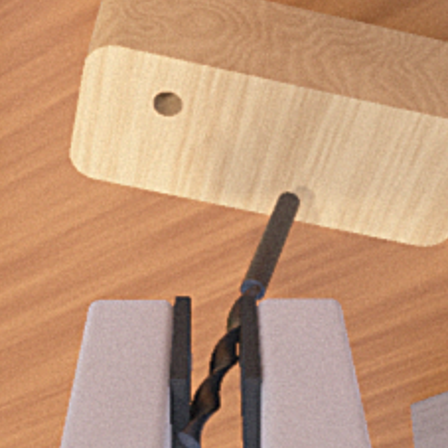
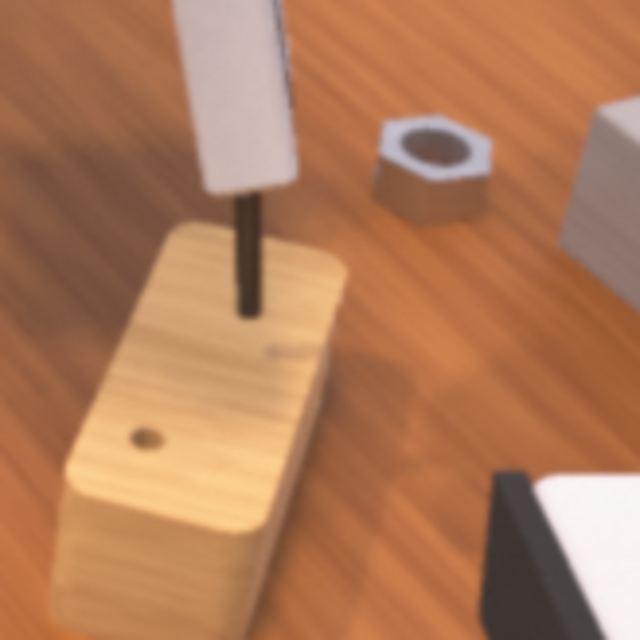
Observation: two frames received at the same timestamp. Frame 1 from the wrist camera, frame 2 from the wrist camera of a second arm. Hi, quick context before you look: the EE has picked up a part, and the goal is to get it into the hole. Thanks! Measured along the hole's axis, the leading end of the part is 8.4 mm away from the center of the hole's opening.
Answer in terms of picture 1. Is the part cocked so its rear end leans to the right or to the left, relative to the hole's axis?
Left
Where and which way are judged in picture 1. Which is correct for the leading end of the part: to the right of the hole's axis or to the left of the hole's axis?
Right
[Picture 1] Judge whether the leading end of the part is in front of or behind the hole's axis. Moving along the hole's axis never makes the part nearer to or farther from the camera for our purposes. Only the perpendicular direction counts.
Behind
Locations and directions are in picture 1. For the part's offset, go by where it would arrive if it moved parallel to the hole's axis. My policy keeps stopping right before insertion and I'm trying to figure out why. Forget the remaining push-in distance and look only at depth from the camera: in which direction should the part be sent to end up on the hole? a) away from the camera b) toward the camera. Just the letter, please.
b
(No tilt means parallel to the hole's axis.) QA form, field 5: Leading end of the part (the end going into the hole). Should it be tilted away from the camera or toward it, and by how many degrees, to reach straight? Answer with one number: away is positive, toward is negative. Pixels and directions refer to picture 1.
-8°
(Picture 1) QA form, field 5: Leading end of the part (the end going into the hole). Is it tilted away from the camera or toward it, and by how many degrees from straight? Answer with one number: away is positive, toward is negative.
8°
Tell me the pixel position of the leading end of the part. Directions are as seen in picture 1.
(289,200)
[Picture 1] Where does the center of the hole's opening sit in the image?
(167,104)
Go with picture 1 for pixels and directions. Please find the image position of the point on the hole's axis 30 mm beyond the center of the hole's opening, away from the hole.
(149,218)
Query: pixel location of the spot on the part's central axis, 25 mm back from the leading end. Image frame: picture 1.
(256,280)
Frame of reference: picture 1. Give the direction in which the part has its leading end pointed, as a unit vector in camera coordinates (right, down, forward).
[0.24, -0.53, 0.81]
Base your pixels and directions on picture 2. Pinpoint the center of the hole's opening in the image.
(147,439)
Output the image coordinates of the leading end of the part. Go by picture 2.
(249,312)
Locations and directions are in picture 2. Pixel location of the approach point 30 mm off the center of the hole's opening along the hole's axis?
(174,263)
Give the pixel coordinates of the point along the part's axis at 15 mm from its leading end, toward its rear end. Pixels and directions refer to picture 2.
(248,238)
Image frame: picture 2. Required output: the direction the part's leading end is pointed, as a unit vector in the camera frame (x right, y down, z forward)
[0.10, 0.66, 0.75]
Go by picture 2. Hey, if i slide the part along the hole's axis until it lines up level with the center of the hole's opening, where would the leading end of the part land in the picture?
(240,358)
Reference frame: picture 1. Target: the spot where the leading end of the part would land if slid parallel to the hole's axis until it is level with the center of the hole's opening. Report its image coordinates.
(290,170)
